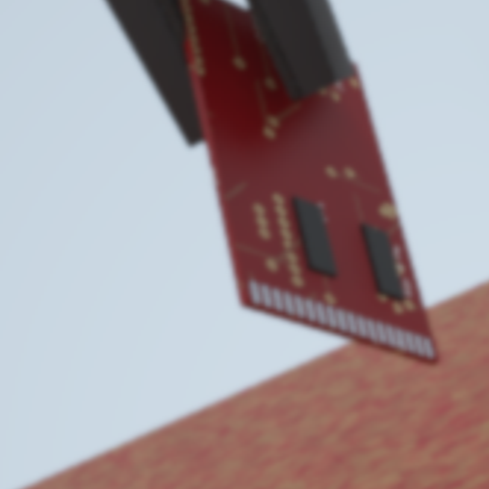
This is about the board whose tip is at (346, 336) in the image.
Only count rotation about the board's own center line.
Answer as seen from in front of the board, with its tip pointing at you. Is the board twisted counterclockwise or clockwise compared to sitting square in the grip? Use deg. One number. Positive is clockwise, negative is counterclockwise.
-26.2

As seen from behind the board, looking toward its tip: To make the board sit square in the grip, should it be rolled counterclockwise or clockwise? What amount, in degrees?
26.2° counterclockwise

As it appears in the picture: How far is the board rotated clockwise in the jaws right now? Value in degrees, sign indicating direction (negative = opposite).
-26.2
